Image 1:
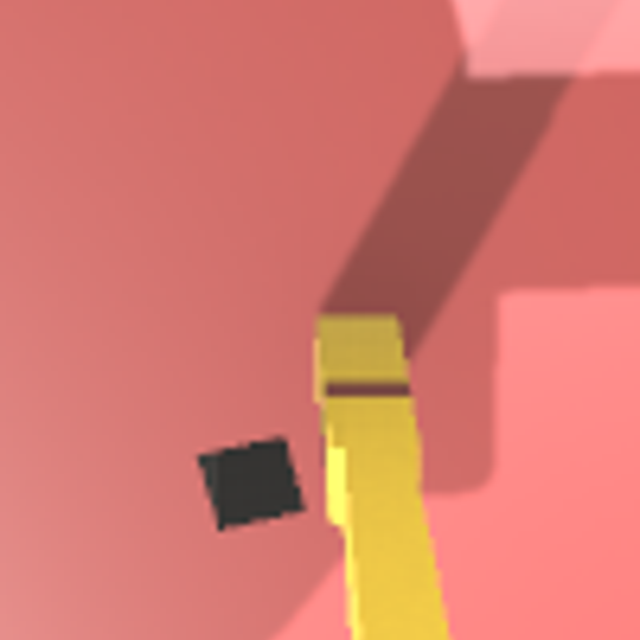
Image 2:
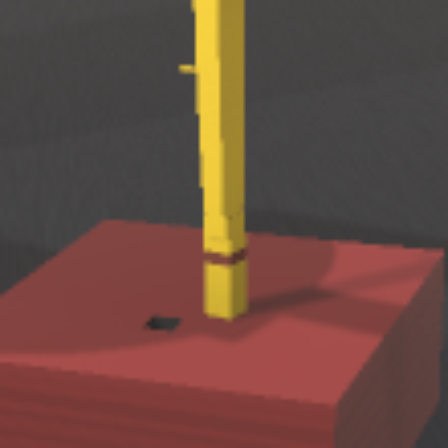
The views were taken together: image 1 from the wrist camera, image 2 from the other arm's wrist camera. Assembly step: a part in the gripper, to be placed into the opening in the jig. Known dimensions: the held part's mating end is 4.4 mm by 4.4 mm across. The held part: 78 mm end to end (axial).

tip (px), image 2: (226, 312)
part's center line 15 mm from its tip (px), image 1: (374, 478)
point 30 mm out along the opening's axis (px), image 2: (154, 123)
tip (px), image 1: (356, 350)
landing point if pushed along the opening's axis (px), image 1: (356, 350)

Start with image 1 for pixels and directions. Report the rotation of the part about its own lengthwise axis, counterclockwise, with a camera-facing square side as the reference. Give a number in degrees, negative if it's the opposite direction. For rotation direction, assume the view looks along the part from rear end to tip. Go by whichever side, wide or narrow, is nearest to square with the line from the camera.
-7

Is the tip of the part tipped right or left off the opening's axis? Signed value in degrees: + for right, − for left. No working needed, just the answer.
0

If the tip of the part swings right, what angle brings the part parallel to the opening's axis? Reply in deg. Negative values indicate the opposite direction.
0
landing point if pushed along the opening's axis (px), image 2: (226, 313)
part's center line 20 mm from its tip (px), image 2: (223, 183)
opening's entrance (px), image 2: (163, 323)

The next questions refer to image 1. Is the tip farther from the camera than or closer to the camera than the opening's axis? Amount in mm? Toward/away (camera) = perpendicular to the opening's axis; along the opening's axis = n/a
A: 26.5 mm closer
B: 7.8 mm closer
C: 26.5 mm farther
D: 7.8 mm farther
B

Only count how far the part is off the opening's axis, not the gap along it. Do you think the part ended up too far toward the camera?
Yes

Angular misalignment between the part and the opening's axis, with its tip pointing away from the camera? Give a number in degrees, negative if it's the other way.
0

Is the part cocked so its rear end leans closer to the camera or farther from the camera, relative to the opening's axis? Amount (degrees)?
0°
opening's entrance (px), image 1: (251, 483)
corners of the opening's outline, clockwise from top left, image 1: (196, 454), (285, 435), (306, 511), (218, 530)

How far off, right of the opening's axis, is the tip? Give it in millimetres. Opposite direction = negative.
6.4

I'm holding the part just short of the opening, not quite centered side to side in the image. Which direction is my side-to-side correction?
Leftward.
